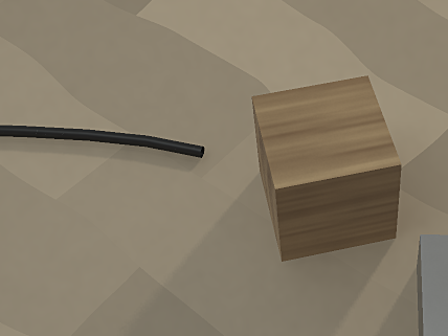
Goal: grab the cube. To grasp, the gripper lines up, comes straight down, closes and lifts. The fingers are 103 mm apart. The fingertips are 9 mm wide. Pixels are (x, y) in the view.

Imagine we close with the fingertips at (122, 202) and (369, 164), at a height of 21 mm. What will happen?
A finger hits the cube on the way in.
